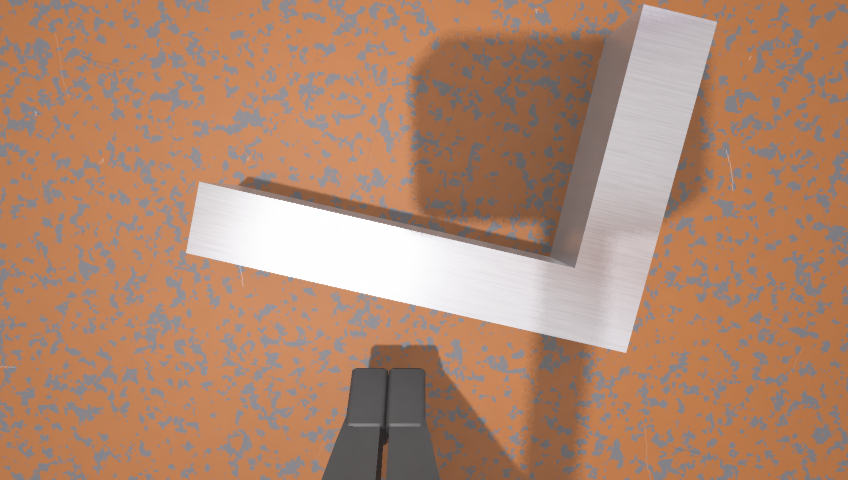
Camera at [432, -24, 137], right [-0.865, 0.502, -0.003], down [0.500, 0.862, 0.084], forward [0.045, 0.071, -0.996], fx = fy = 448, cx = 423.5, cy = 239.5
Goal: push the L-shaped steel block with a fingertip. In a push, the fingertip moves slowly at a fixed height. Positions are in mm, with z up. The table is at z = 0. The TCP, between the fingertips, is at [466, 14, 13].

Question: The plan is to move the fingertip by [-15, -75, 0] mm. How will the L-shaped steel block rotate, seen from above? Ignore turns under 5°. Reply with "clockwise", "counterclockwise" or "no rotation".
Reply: clockwise

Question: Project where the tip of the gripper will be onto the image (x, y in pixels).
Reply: [295, 118]

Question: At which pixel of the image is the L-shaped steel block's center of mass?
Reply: [491, 223]

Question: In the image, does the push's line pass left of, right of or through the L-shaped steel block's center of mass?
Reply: Left of it
